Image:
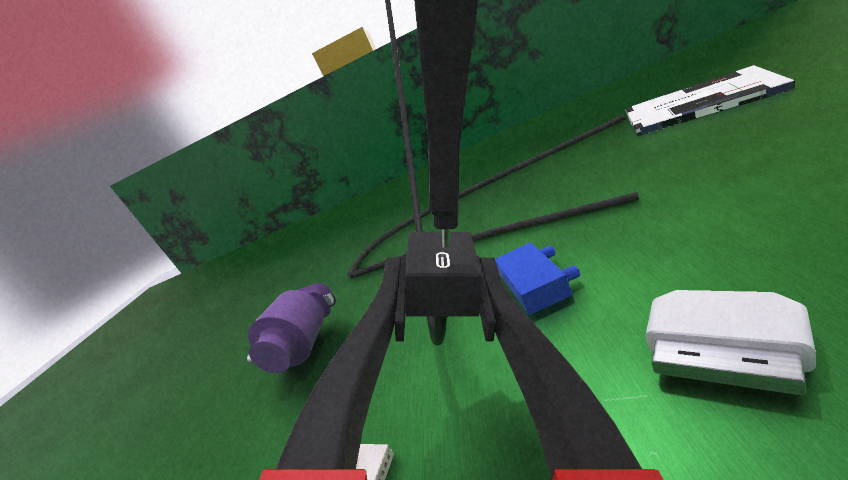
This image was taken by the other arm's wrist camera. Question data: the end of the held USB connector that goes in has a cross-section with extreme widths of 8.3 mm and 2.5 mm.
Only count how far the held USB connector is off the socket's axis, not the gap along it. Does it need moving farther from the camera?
Yes.

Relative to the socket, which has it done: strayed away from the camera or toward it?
toward

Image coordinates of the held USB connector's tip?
(445, 242)

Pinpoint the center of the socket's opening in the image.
(442, 259)

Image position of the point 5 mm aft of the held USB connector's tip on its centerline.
(445, 227)

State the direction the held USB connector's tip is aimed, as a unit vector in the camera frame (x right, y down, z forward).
[0.02, 0.90, 0.44]

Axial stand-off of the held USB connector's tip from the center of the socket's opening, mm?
7.3 mm

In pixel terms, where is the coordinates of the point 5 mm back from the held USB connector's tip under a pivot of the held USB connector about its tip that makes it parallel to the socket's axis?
(445, 227)

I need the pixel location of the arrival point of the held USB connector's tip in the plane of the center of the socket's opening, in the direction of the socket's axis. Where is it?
(444, 262)

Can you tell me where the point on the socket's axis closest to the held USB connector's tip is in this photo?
(443, 240)
